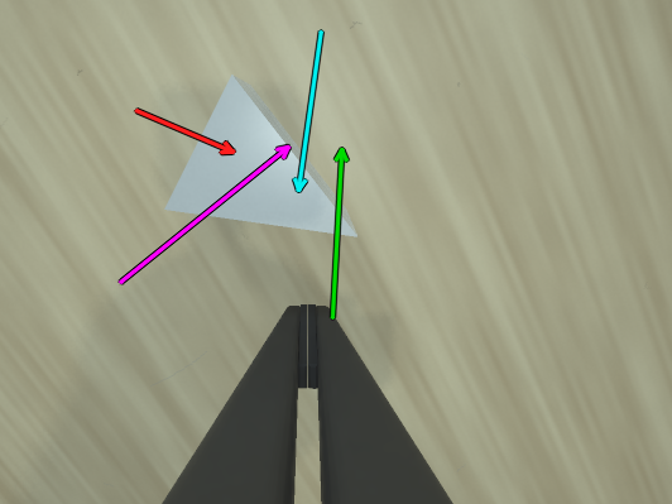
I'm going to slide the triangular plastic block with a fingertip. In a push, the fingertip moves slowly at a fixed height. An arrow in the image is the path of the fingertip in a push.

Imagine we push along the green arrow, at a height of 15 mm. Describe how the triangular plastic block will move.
It slides, and turns counterclockwise by about 50° (seen from above).
